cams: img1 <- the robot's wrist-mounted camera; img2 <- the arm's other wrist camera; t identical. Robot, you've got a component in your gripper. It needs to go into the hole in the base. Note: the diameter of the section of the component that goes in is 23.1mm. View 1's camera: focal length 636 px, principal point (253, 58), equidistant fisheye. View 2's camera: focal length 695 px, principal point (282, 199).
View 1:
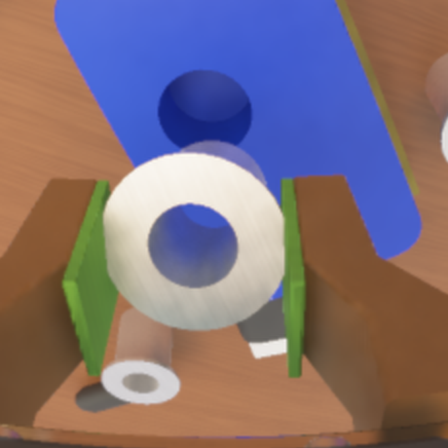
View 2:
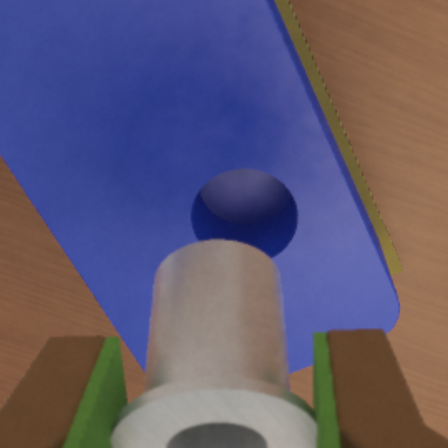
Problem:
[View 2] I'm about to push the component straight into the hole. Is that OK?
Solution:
Not yet. Tilt the component's back end 3° left and 16° to the near side, pivoting on its leading end. Move the component 4 mm right and 3 mm to the far side. Then slide it straight in.
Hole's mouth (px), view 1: (204, 114)
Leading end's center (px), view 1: (212, 194)
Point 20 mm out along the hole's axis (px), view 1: (198, 150)
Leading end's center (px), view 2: (218, 285)
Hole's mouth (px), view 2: (244, 218)
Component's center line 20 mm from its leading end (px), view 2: (217, 378)
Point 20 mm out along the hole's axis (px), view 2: (243, 261)
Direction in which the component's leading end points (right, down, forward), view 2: [-0.06, -0.66, 0.75]
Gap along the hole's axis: 34 mm
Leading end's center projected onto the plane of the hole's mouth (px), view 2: (225, 206)
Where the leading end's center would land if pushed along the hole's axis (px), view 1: (221, 125)
